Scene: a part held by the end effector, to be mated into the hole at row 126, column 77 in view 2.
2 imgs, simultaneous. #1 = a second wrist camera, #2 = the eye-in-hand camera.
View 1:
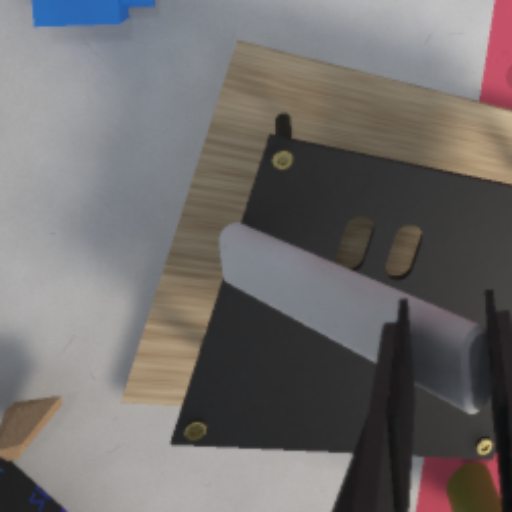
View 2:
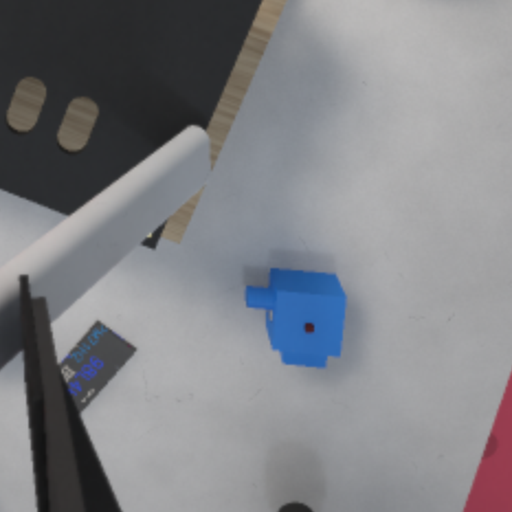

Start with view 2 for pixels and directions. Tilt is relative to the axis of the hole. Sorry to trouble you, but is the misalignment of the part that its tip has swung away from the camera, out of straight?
No
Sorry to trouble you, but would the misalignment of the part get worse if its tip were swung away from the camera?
No
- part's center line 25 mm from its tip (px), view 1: (283,276)
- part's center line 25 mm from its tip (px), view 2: (150,193)
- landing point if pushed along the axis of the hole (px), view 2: (198,149)
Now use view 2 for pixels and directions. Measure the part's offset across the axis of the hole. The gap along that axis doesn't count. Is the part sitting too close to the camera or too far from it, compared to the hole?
Too far
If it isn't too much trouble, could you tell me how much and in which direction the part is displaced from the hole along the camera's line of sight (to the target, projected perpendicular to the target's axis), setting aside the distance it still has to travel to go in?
6 mm away from the camera
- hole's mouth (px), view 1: (354,244)
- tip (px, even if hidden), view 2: (199,153)
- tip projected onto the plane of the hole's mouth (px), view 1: (233,248)
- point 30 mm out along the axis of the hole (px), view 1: (366,300)
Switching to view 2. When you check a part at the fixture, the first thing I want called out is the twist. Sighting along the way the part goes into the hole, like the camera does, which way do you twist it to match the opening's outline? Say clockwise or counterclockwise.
clockwise
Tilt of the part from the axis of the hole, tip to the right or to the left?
right
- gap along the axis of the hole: 2 mm
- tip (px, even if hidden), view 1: (232,251)
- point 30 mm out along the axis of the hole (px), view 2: (67,177)
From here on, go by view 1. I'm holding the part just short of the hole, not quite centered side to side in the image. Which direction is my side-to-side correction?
Rightward.
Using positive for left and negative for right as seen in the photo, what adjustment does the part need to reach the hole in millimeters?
-34 mm
